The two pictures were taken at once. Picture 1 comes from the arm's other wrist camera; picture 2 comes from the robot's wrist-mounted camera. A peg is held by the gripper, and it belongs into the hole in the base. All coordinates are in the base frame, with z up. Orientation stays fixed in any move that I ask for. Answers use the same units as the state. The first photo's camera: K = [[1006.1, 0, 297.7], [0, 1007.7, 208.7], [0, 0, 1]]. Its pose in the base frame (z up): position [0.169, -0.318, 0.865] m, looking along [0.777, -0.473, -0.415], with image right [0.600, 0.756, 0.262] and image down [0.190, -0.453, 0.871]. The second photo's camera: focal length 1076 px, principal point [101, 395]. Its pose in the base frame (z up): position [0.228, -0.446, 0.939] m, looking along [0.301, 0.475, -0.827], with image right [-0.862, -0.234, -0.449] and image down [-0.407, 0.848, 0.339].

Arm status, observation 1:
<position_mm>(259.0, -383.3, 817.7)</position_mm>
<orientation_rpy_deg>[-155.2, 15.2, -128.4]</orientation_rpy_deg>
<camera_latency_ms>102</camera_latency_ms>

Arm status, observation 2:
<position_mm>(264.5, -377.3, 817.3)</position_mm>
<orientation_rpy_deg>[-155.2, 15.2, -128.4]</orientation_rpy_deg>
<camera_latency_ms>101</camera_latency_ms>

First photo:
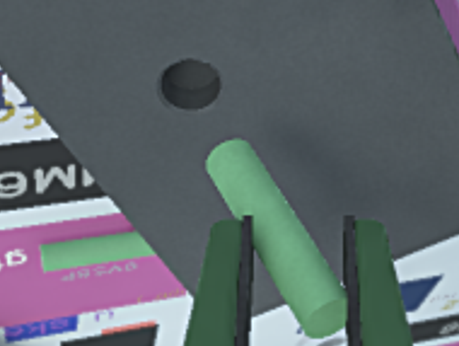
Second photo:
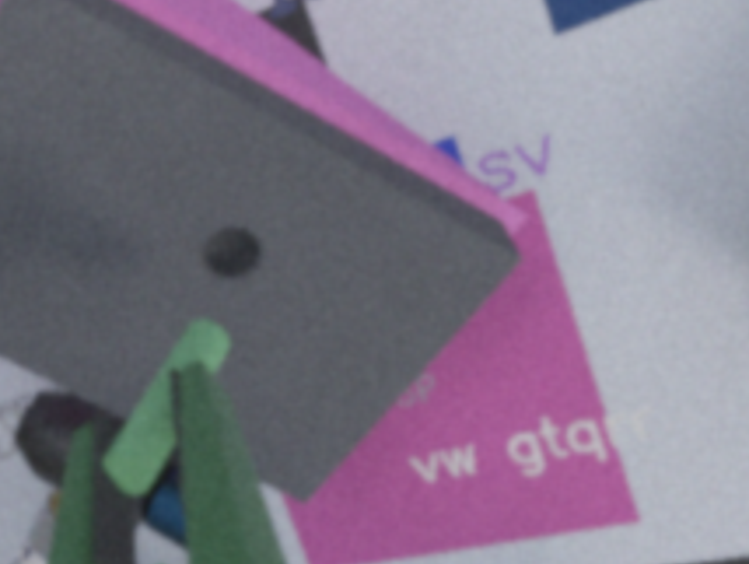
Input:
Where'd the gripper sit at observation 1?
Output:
(259.0, -383.3, 817.7)
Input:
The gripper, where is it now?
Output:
(264.5, -377.3, 817.3)
